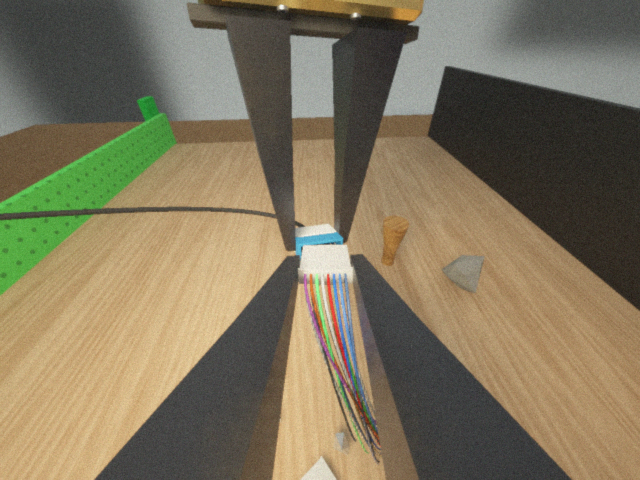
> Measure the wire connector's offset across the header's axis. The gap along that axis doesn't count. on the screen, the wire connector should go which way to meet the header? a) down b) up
a

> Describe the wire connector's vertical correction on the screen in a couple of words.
Move it down

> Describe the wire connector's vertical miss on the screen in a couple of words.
Too far up

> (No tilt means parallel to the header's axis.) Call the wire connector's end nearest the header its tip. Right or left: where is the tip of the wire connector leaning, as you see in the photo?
right

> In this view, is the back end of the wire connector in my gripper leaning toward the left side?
Yes

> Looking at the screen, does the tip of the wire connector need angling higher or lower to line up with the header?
Lower

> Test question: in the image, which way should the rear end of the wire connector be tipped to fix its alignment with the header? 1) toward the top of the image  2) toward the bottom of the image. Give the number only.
1

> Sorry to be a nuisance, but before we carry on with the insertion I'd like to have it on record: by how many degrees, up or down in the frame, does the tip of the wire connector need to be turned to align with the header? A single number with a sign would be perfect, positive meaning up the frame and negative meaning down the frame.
-3°
